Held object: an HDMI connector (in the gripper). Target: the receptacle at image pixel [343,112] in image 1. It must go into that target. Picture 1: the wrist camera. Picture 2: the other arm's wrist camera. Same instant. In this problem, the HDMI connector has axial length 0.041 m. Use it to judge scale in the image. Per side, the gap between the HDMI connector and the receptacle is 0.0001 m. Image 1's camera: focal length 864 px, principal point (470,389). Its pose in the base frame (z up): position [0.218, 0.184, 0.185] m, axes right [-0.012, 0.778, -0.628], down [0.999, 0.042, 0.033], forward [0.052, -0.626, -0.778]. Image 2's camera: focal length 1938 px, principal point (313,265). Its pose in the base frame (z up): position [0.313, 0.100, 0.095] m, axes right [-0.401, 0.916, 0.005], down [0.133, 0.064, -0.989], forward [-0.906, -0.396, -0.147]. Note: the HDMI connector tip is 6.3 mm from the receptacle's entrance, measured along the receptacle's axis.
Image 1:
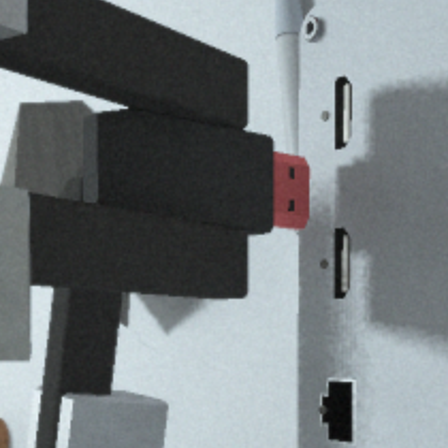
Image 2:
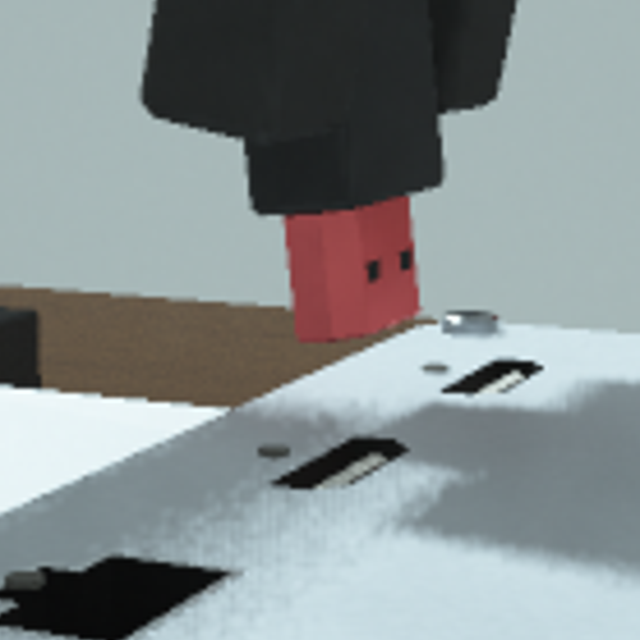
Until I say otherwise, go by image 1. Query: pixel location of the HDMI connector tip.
(304,193)

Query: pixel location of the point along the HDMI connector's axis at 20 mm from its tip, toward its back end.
(210,178)

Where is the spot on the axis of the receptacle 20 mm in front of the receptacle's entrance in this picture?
(261,88)

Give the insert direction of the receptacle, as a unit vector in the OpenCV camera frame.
[0.63, -0.03, 0.78]

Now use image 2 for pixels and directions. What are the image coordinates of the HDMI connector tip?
(366,326)

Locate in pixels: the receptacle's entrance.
(497,376)

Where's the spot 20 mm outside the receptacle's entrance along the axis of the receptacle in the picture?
(502,121)

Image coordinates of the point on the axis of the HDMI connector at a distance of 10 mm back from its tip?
(351,186)

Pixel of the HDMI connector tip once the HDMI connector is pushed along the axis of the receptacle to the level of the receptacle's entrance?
(365,414)

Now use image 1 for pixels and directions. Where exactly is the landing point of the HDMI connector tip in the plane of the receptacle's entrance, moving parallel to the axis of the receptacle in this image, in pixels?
(328,197)

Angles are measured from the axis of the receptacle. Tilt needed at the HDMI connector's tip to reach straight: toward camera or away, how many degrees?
Away, 7°

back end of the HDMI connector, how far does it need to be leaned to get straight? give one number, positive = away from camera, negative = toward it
-7°

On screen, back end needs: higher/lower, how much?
Higher, 2°

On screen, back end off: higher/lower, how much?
Lower, 2°
